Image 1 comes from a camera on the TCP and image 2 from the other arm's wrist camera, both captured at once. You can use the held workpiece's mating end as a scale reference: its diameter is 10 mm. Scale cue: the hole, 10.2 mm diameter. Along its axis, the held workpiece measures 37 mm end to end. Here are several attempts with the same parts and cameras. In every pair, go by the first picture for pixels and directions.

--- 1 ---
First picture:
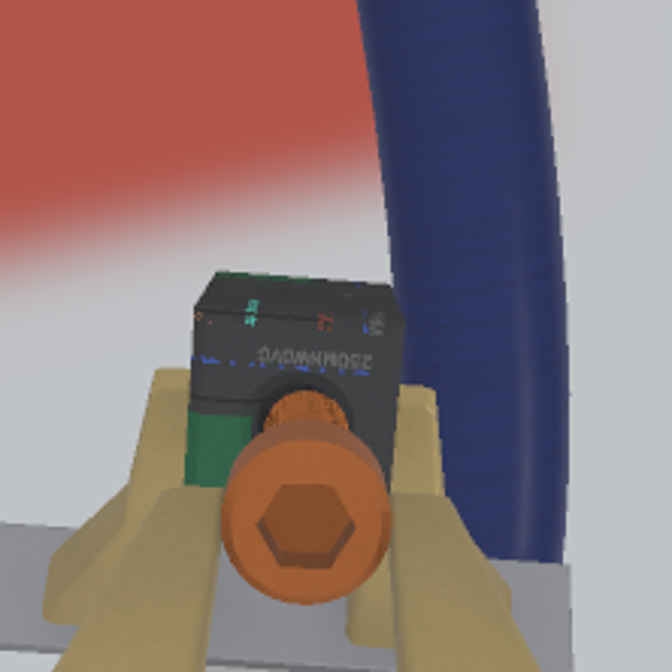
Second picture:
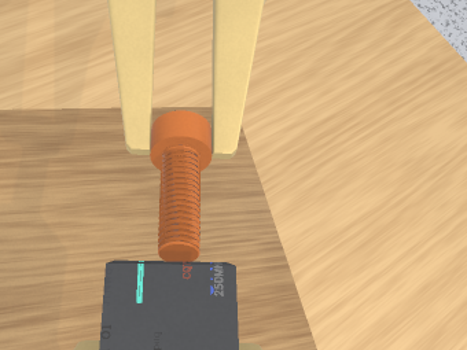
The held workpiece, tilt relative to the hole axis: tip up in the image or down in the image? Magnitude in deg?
0°
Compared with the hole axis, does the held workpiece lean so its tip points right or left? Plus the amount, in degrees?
Left, 1°
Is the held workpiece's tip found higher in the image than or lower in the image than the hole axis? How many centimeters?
Higher, 0.16 cm
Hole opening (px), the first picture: [297, 426]
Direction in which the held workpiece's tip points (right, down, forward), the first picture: [-0.01, -0.17, 0.99]

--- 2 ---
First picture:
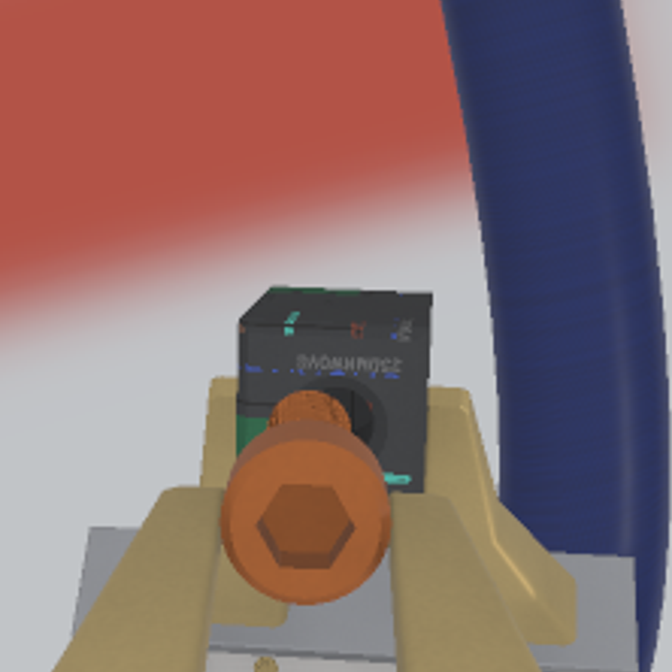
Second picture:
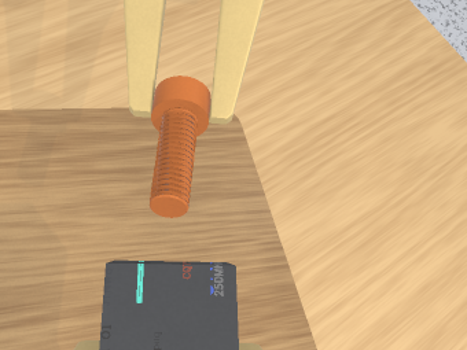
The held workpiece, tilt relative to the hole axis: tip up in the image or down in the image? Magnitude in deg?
0°
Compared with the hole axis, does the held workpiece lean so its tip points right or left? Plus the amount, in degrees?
Left, 5°
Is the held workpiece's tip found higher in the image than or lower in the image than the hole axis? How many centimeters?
Higher, 0.50 cm
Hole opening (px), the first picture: [335, 426]
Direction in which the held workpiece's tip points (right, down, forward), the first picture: [0.00, -0.18, 0.98]
